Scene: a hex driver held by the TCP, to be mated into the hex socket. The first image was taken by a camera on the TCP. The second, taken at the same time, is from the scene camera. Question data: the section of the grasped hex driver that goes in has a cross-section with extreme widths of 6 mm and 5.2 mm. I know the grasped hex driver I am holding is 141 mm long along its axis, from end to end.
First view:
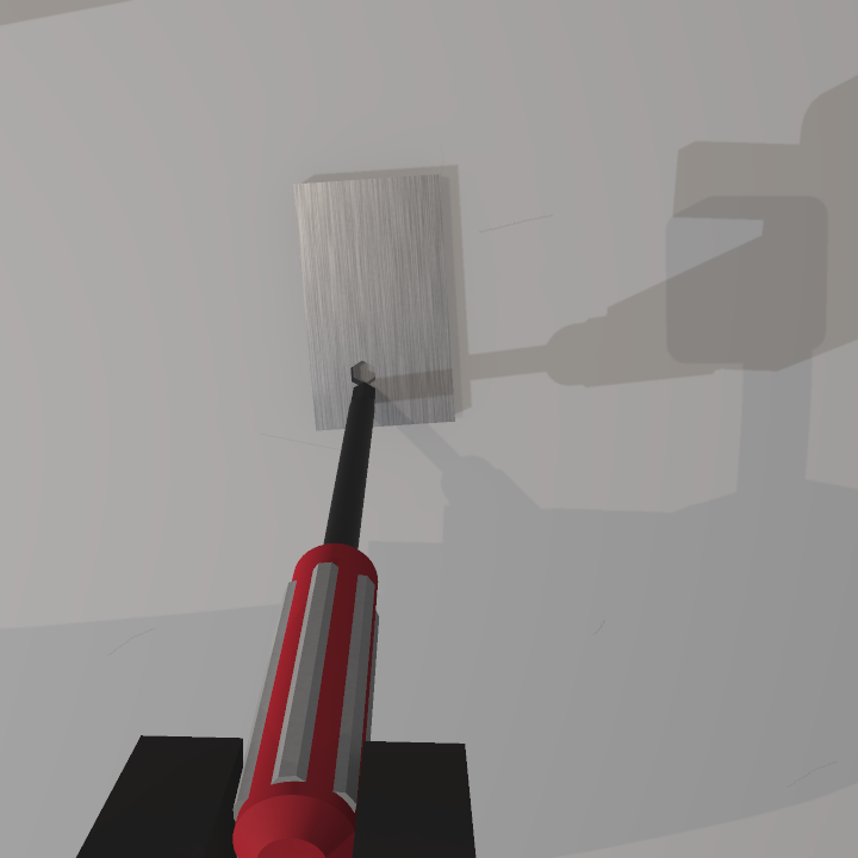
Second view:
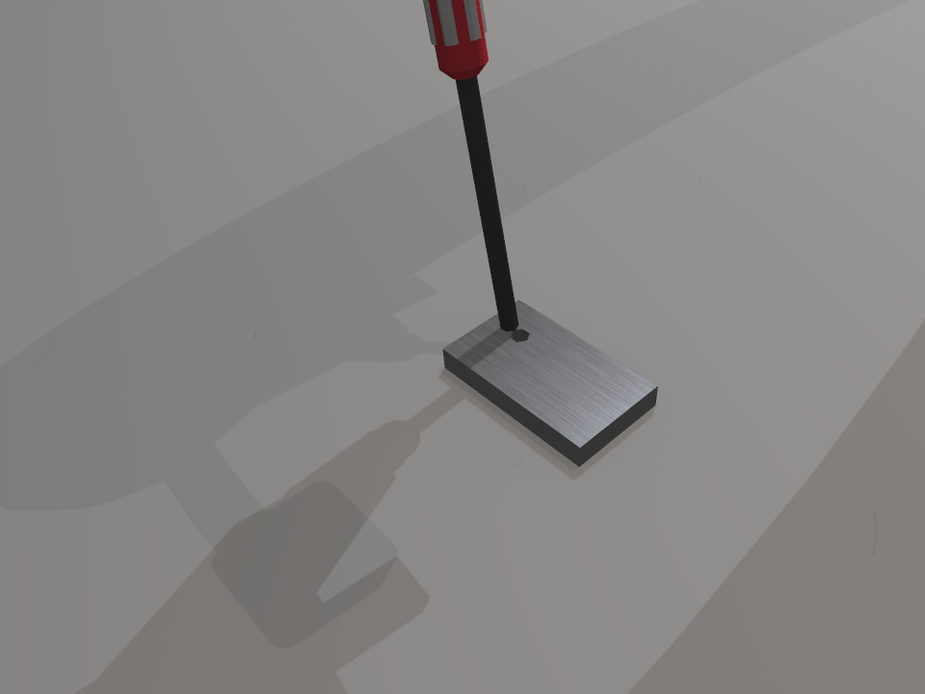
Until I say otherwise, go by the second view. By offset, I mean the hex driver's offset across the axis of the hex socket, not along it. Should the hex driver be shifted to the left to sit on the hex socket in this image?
No

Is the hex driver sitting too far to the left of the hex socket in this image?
Yes

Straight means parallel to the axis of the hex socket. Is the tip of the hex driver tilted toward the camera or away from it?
toward

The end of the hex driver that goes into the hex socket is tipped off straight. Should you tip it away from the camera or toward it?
away

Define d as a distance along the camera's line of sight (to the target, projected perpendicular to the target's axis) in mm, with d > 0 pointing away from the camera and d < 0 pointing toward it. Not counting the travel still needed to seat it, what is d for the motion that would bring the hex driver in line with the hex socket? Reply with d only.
-3.3

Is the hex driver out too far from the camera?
Yes

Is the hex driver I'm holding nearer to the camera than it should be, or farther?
It's farther than it should be.

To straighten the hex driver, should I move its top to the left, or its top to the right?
Top to the right

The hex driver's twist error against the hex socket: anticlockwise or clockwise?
The twist error is clockwise.

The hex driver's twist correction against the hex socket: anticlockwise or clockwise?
The twist correction is anticlockwise.

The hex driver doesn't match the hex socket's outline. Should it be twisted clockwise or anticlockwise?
anticlockwise
